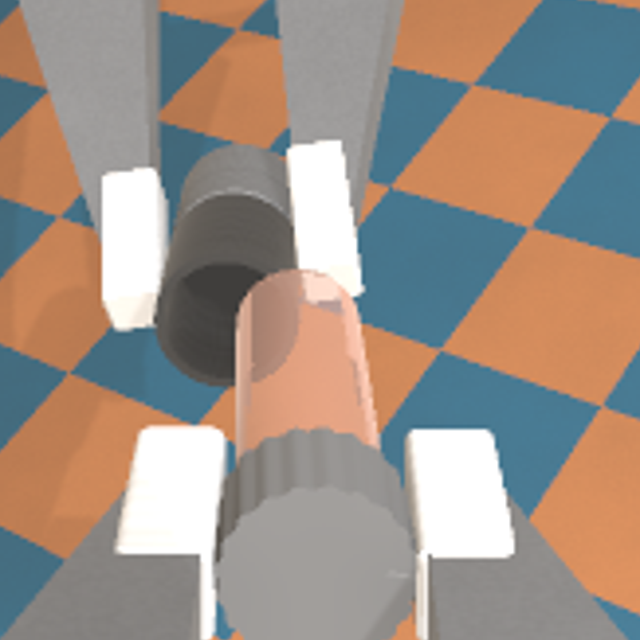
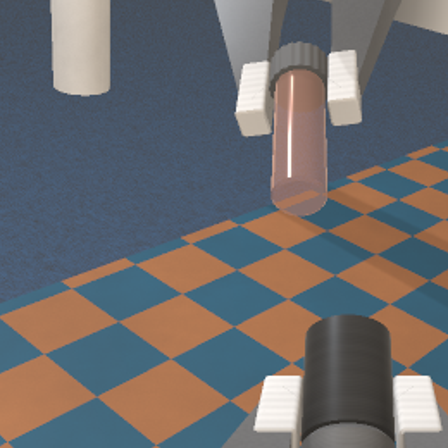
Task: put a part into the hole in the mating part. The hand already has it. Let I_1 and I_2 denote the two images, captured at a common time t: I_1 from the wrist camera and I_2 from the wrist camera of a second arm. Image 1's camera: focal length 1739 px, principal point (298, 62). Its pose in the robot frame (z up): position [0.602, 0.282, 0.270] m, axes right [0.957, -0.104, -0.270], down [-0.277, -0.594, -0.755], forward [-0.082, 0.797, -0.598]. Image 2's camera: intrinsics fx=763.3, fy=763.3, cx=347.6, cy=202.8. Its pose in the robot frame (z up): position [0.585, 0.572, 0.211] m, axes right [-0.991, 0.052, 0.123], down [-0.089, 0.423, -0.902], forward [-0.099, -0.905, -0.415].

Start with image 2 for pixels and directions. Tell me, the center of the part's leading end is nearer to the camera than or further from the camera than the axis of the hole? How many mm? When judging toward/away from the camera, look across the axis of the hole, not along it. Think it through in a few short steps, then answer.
Image 2: tip at (299, 199), hole at (348, 338)
Image 1: tip at (297, 322), hole at (226, 321)
Let g be the gap along the axis, d the offset away from image 2's camera, and s the offset to the right in image 2
s ≈ -11.6 mm
In image 2 it looks 31.4 mm out along the axis: 0.85 g - 0.53 d - 0.02 s = 31.4
In image 1 it looks -0.8 mm out along the axis: 0.39 g + 0.87 d + 0.3 s = -0.8
Solving: g = 30.2 mm, d = -10.4 mm
=> Nearer, 10.4 mm
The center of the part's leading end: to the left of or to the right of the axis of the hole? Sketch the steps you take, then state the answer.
Tip at (299, 199), hole at (348, 338)
Gap along the axis ≈ 30.2 mm
Pushed straight in, it lands at (293, 309)
Its miss has a component of 55.7 px to the left
Scale that way ≈ 4.81 px/mm
Offset = 55.7 / 4.81 = 11.6 mm
=> Left
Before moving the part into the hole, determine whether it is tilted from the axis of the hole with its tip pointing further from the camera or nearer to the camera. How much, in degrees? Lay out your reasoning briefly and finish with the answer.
Tip at (299, 199)
30 mm back along its center line: (299, 113)
If it were straight, that would be at (304, 112)
The difference has a component of 1.7 px further from the camera
At about 2.96 px/mm, that's 1.7 / 2.96 = 0.6 mm
Its tail end leans asin(0.6 / 30) = 1° that way, so its tip points nearer to the camera
=> Nearer, 1°
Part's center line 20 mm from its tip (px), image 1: (304, 407)
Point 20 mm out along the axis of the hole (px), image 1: (217, 389)
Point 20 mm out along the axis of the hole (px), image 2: (348, 263)
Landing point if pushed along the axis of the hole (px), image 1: (300, 226)
